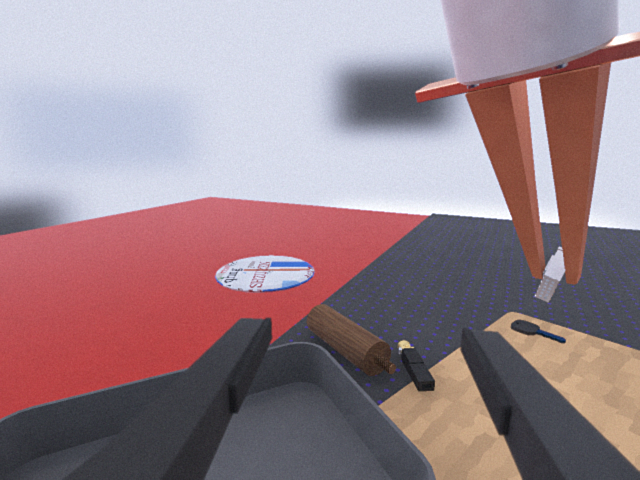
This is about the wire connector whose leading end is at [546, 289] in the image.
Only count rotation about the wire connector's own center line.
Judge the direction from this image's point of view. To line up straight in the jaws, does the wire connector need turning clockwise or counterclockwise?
Counterclockwise
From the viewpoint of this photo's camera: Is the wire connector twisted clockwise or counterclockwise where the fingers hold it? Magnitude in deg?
Clockwise, 22°
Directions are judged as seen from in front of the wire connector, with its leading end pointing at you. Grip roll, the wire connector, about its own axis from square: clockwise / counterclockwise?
Clockwise
